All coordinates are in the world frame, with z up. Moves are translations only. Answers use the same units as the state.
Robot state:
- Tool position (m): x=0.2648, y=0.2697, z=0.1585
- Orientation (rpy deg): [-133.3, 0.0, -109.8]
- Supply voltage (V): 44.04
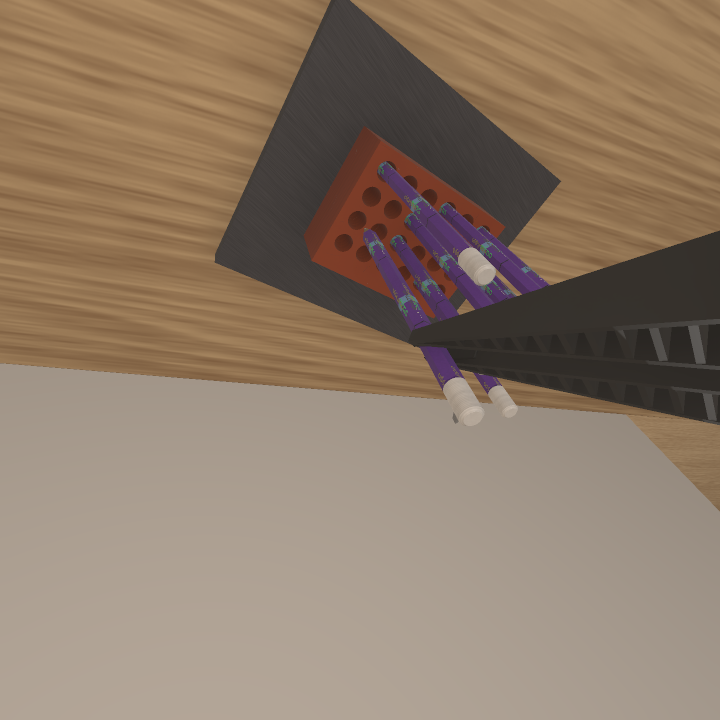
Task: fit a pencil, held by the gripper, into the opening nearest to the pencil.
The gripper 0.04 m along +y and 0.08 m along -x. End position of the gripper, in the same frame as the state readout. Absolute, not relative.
x=0.1848, y=0.3097, z=0.1585
